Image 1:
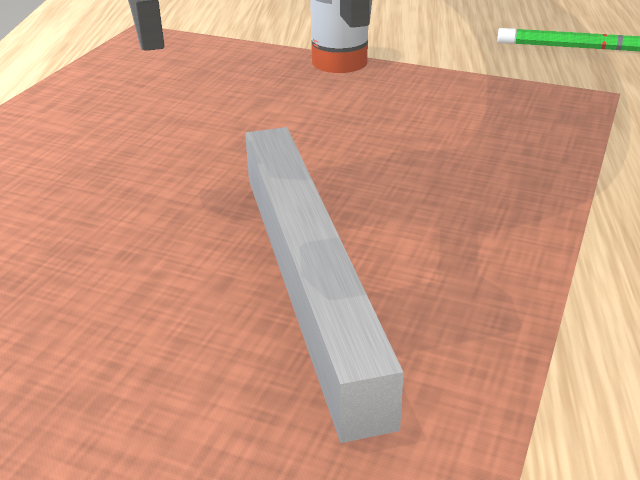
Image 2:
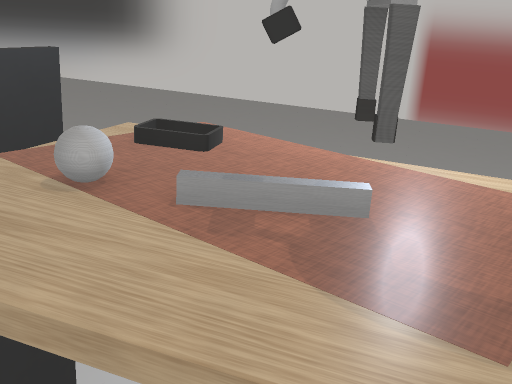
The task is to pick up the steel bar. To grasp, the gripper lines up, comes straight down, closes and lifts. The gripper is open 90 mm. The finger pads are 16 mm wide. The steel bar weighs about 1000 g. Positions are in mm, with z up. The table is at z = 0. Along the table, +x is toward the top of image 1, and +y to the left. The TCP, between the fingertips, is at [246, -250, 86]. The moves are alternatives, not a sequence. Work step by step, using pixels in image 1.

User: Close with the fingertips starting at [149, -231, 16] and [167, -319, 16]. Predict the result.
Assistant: Open fingertips: [206, 267] and [404, 241]
Their height above the table: 16 mm
Way in: clear.
The fingers overlap it by 14 mm from their tips.
Width at the pads: 22 mm
Once gripped, the pads press on it head-on.
Weight: about 1000 g
Center of mass: [308, 254], 1 mm horizontally from the middle of where it's gripped
The pads can hold that.
Answer: It's held firmly, and lifts cleanly.

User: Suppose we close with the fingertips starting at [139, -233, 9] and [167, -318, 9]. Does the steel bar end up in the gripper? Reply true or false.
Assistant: Open fingertips: [209, 293] and [402, 253]
Their height above the table: 9 mm
Way in: clear.
The fingers overlap it by 21 mm from their tips.
Width at the pads: 23 mm
Once gripped, the pads press on it head-on.
Weight: about 1000 g
Center of mass: [308, 254], 5 mm horizontally from the middle of where it's gripped
The pads can hold that.
Answer: true
